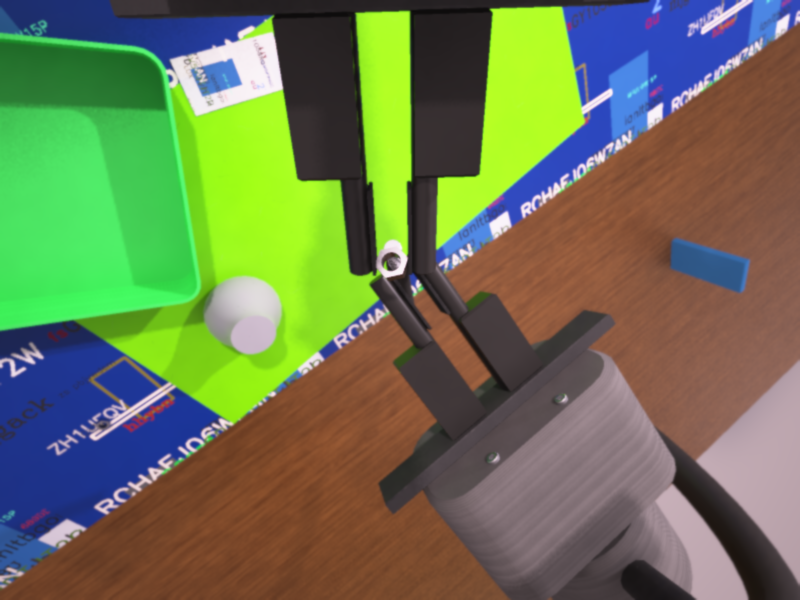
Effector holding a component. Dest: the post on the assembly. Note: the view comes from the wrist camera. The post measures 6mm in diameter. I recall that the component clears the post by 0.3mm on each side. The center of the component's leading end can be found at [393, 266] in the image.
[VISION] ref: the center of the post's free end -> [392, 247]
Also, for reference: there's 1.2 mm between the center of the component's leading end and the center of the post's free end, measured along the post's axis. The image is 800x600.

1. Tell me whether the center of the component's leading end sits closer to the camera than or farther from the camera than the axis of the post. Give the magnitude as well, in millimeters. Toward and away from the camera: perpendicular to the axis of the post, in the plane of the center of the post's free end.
Closer, 7.2 mm

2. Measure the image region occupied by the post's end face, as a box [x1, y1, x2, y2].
[384, 239, 400, 255]

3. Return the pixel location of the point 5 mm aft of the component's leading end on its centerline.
[391, 261]

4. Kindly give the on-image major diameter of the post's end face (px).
17 px

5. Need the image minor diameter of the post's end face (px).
15 px

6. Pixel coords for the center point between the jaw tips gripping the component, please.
[392, 268]

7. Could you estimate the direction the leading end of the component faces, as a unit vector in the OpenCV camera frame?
[0.14, 0.22, 0.97]

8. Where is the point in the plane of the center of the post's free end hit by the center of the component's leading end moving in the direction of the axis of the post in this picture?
[394, 267]
